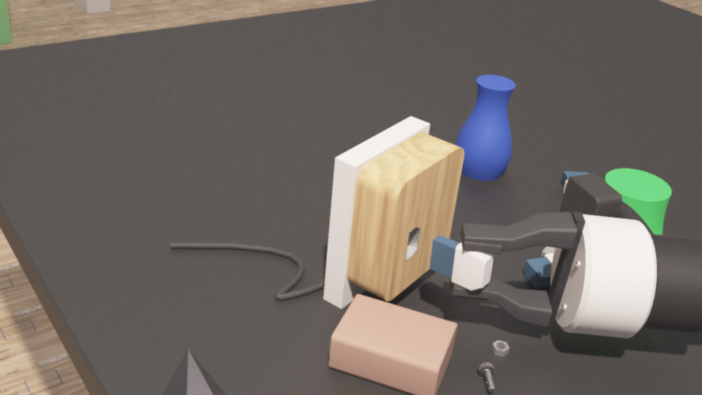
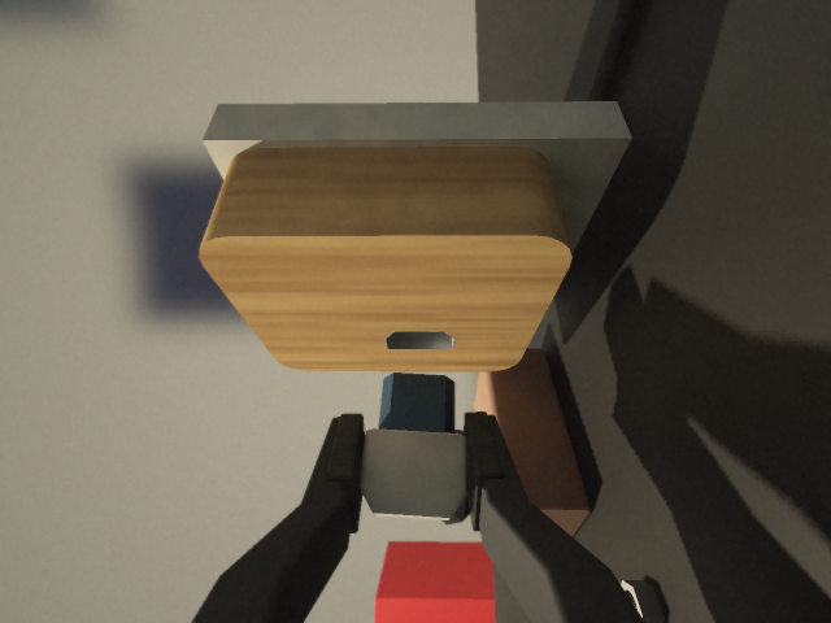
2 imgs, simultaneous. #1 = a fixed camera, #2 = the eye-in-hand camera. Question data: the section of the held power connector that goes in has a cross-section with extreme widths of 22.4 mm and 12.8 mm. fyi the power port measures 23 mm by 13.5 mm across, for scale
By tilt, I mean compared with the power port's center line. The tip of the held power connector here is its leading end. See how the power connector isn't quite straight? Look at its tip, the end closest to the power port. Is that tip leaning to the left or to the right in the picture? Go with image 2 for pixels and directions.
Right
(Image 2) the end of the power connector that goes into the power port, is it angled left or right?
right
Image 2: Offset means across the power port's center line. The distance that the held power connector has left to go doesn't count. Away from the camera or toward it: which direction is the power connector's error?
Toward the camera.
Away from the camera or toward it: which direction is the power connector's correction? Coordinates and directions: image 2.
Away from the camera.
